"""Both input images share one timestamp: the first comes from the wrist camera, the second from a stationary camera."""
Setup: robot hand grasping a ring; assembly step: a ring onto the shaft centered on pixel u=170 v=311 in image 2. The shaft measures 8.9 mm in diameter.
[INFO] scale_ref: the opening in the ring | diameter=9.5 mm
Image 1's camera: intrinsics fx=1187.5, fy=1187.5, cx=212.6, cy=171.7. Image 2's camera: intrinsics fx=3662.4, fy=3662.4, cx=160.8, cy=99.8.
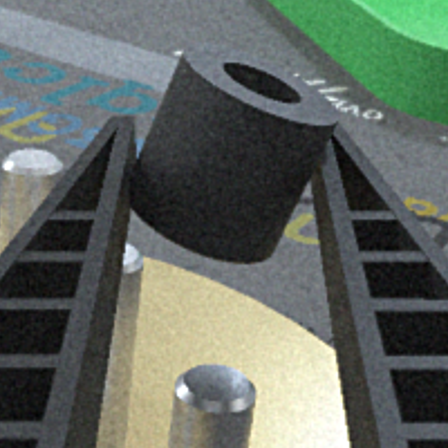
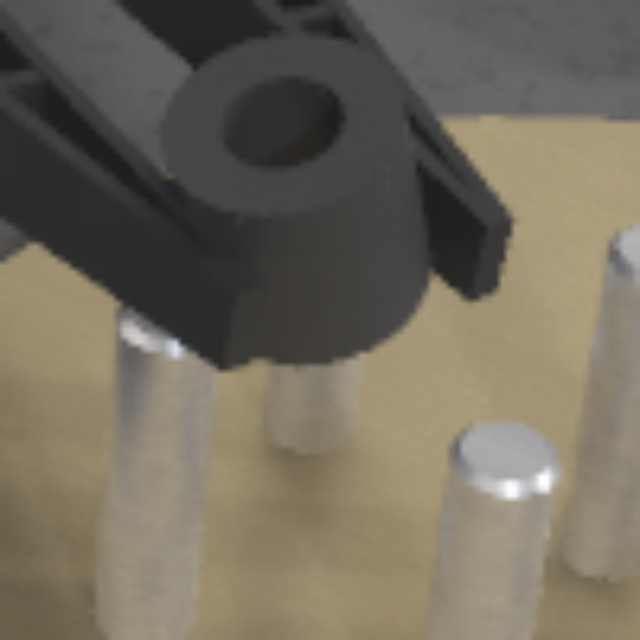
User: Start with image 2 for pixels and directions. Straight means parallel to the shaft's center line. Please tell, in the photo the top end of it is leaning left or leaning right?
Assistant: left
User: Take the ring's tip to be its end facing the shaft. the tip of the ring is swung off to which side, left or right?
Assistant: right
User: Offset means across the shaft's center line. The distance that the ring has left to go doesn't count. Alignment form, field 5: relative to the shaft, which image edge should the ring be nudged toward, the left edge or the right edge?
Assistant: Left edge
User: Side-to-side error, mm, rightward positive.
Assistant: 11.4 mm
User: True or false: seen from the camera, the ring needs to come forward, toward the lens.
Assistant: False
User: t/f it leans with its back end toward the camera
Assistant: true
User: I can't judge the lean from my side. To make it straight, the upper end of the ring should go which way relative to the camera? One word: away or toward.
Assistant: away
